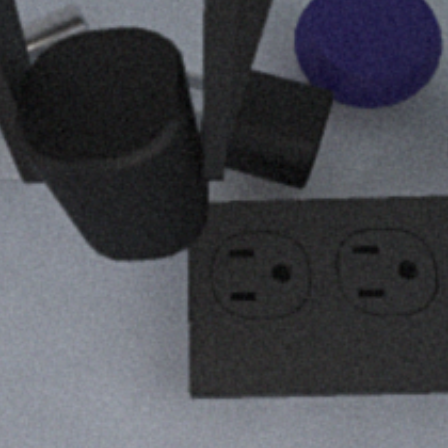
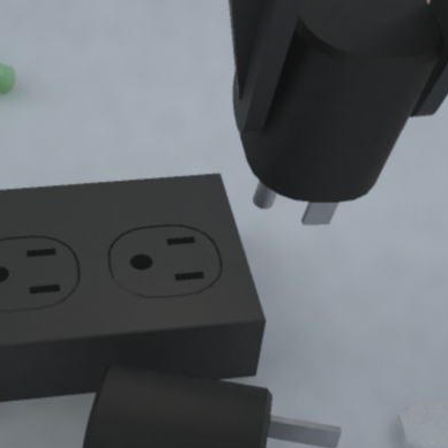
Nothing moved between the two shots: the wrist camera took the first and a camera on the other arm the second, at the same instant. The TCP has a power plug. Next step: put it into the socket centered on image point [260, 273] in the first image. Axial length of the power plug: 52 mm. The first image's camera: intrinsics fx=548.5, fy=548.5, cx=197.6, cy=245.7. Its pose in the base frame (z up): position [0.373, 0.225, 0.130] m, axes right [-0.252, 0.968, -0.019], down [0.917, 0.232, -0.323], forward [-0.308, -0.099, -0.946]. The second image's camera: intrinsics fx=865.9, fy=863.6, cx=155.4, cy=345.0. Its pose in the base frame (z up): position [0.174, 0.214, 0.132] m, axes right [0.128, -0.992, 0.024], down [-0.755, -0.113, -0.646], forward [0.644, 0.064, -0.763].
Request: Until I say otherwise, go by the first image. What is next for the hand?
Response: Tilt the power plug's back end 7 degrees to the right and 7 degrees toward the viewer, pivoting on its bottom. Shift the power plug 27.0 mm to the right and 4.4 mm toward the viewer. Then slide it straight in.
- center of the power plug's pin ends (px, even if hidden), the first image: (158, 232)
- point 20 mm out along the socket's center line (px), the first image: (267, 251)
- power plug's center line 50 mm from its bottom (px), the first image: (101, 96)
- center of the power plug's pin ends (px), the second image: (286, 202)
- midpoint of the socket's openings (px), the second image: (164, 259)
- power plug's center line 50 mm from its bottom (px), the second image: (361, 14)
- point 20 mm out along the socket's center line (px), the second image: (167, 197)
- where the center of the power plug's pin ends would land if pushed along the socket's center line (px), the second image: (275, 266)
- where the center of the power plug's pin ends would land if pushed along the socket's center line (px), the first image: (165, 257)
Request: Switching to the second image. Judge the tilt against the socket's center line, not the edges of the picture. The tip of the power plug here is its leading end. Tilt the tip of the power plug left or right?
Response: Right
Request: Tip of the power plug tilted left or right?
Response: Left
